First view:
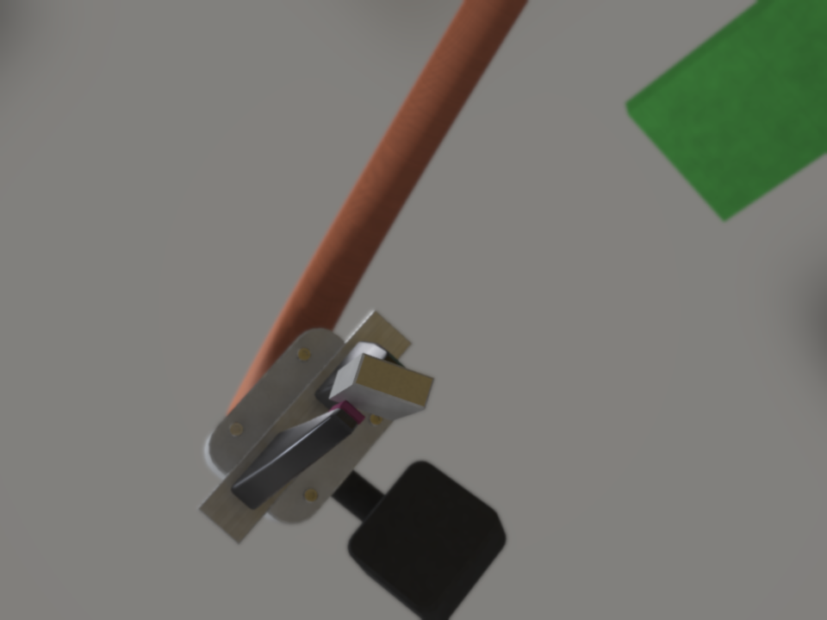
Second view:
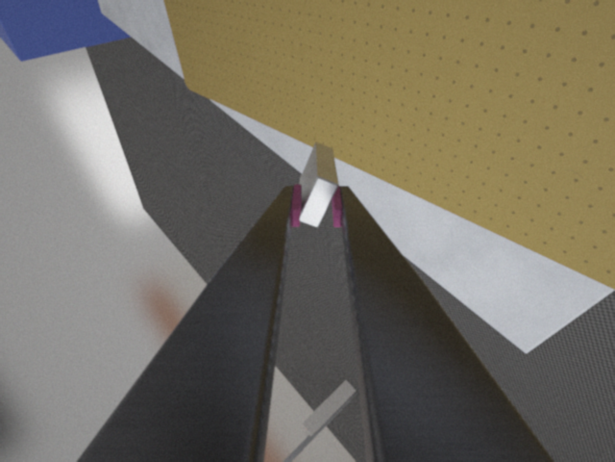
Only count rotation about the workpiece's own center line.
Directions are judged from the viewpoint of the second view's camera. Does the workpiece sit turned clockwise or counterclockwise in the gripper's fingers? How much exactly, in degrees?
clockwise, 23 deg
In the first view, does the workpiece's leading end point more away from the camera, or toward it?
toward
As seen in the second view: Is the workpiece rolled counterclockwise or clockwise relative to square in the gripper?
clockwise
